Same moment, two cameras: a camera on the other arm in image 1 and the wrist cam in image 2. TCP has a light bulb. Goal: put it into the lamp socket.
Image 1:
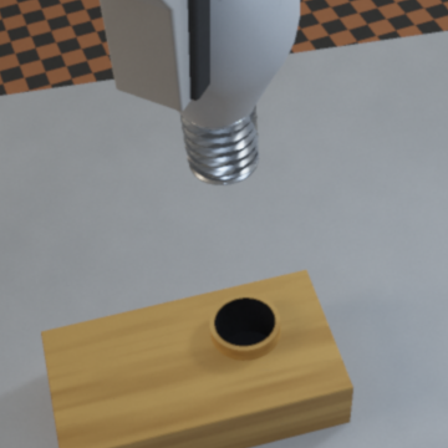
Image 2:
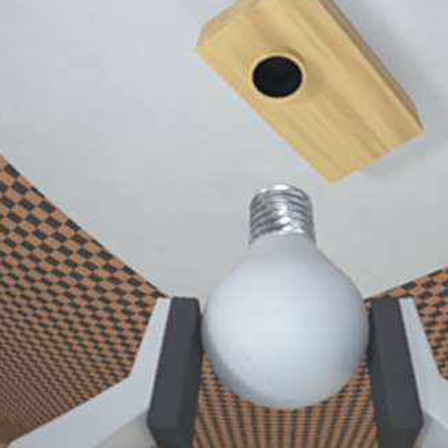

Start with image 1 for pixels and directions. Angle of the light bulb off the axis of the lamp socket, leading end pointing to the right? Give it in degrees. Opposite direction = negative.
1
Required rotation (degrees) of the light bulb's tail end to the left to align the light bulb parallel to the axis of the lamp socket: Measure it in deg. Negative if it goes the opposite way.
-1
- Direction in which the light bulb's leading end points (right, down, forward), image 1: [0.05, 0.49, 0.87]
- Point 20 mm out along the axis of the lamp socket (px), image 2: (276, 110)
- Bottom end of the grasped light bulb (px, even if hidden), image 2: (281, 204)
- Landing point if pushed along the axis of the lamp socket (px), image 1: (240, 325)
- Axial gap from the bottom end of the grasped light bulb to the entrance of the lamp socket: 62 mm
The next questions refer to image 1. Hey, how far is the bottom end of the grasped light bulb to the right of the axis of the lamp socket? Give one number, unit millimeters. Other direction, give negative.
-1
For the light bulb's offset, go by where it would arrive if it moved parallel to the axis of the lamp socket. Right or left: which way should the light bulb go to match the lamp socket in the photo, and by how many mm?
Right, 1 mm
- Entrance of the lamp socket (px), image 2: (277, 77)
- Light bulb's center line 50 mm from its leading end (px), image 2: (286, 377)
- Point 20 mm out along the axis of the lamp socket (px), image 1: (240, 276)
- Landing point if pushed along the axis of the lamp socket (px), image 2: (282, 79)
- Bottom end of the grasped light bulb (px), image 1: (223, 161)
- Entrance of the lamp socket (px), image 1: (244, 321)
